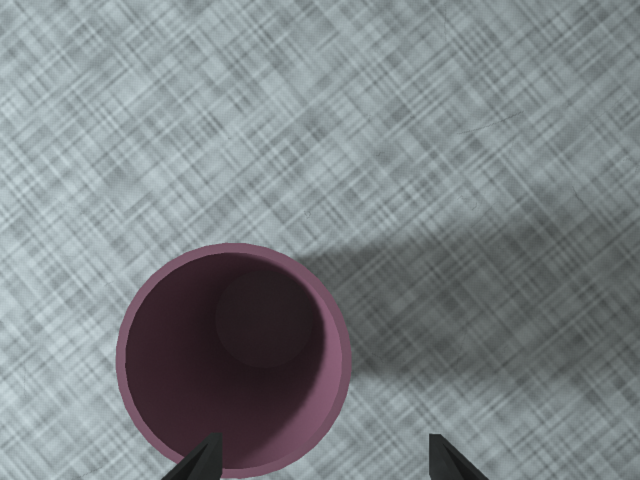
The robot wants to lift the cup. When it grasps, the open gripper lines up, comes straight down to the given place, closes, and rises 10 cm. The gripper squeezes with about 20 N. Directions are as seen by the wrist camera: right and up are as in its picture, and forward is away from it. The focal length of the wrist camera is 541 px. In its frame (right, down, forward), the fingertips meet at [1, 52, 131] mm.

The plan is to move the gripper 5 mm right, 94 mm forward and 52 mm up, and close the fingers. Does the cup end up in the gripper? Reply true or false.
false
